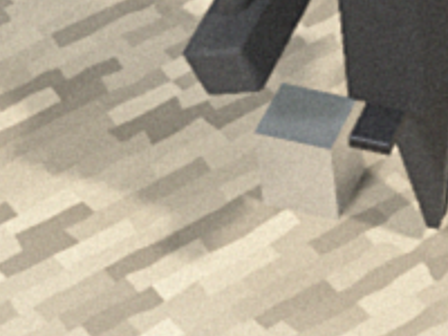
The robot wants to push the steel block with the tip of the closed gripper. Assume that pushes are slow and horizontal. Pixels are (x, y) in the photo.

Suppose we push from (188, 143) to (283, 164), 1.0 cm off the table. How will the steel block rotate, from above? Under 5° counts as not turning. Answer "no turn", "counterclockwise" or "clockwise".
no turn

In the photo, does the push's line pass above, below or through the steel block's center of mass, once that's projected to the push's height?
Through it
